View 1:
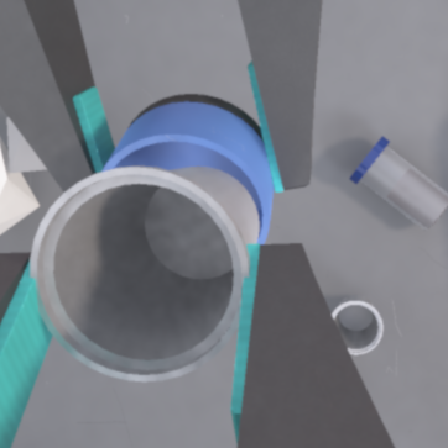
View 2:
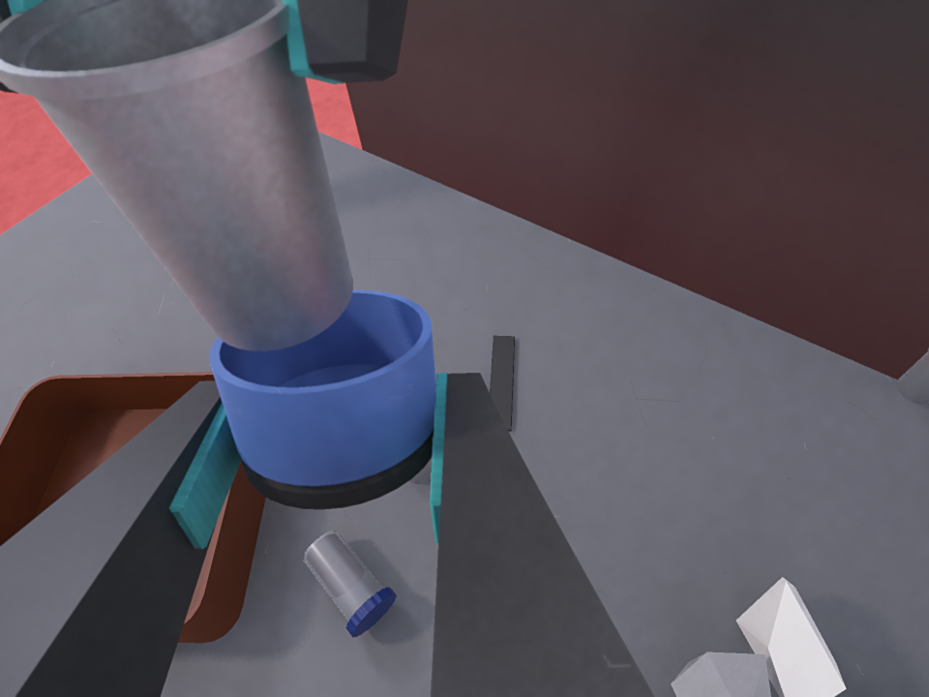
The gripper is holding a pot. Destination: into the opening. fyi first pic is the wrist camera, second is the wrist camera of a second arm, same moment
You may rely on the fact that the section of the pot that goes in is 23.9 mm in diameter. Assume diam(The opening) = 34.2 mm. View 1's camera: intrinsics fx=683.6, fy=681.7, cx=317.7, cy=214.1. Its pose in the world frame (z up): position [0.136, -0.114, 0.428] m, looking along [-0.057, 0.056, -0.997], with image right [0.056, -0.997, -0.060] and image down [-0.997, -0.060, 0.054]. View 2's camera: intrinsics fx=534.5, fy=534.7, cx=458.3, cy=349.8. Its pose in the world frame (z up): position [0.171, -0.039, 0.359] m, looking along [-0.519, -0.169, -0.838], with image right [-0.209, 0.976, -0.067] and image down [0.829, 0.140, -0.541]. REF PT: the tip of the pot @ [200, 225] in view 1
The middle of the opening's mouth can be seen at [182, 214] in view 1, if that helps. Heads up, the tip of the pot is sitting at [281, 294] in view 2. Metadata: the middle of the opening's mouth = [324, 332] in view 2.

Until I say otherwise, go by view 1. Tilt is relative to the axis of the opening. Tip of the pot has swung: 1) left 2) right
2
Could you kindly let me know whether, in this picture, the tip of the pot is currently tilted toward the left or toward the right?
The tip is tilted toward the right.
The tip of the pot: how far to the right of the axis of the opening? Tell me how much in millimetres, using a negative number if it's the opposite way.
4.1
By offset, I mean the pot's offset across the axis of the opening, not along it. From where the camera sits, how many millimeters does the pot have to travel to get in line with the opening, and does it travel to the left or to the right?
4.1 mm, to the left
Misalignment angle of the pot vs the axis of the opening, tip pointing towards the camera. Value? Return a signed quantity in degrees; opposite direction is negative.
-19
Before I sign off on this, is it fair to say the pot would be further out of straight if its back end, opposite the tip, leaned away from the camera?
No
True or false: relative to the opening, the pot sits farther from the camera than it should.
False
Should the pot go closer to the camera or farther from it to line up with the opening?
Farther
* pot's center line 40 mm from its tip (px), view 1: [142, 274]
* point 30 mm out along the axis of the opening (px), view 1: [153, 301]
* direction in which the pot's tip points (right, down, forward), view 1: [0.04, -0.16, 0.99]
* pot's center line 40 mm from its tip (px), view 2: [156, 26]
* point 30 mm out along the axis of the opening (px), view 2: [289, 149]
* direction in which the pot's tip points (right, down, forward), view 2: [0.07, 0.63, 0.77]
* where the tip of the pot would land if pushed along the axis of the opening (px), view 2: [290, 336]
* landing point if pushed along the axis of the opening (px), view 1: [205, 205]
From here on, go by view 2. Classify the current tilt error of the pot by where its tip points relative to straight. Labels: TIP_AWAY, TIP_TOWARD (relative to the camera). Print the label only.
TIP_AWAY
